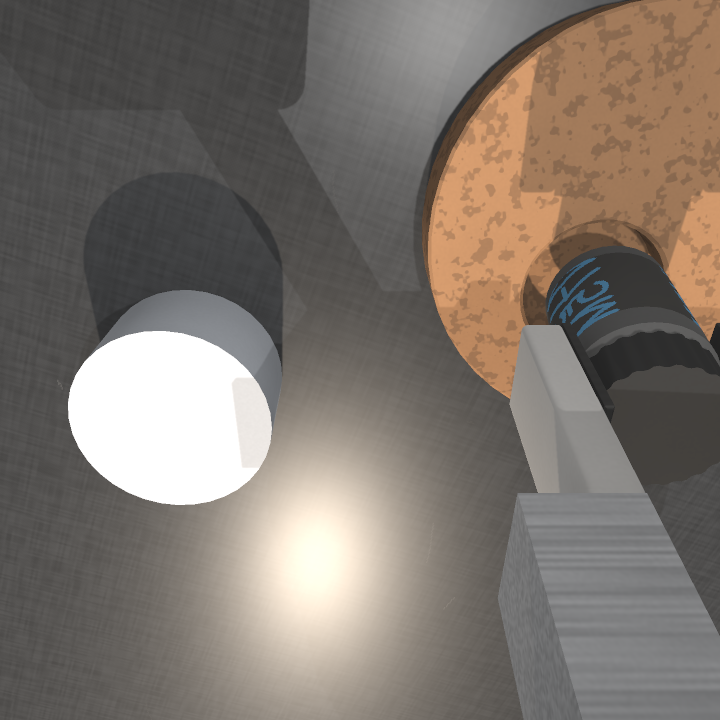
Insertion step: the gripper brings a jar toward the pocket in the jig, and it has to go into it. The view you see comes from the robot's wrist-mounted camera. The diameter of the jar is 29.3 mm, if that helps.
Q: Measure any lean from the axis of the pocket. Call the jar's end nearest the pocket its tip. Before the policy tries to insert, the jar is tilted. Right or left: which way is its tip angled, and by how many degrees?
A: Right, 7 degrees
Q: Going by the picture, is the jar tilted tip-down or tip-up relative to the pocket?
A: tip-up
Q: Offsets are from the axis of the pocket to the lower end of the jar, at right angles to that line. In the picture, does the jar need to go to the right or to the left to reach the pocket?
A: It needs to go to the left.
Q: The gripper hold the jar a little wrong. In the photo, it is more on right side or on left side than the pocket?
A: Right side
